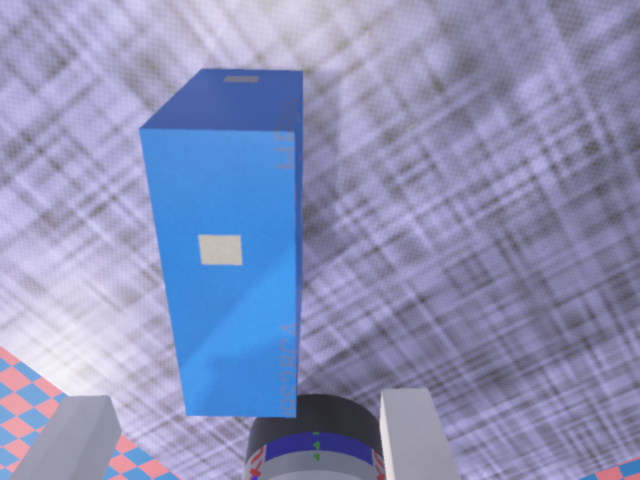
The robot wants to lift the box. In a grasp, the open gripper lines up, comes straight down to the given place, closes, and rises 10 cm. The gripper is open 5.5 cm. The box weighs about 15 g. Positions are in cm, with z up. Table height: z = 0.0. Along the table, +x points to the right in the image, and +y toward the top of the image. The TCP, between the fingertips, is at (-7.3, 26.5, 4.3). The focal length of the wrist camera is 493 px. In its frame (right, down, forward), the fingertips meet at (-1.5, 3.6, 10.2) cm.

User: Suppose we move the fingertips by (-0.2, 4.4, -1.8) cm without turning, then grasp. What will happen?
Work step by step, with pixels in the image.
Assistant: Open fingertips: (90, 184) and (371, 176)
Their height above the table: 2.4 cm
Way in: clear.
The fingers overlap it by 2.0 cm from their tips.
Width at the pads: 2.1 cm
Once gripped, the pads press on it head-on.
Weight: about 15 g
Center of mass: (247, 236), 1.4 cm horizontally from the middle of where it's gripped
The pads can hold that.
Answer: It's held firmly, and lifts cleanly.
